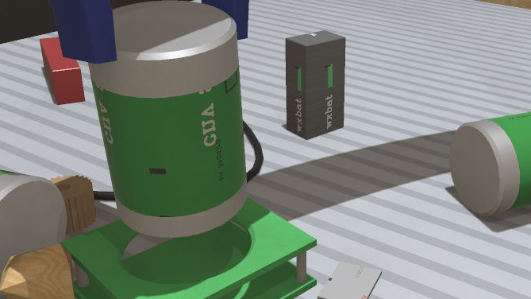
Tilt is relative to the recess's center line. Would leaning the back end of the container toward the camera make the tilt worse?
Yes
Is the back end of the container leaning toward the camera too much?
Yes
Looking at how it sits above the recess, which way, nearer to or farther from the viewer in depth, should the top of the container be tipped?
Away from the viewer
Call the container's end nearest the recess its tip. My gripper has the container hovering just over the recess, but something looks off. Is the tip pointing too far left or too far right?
Too far right.
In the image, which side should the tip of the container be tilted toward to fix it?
Left
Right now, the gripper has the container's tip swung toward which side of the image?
Right
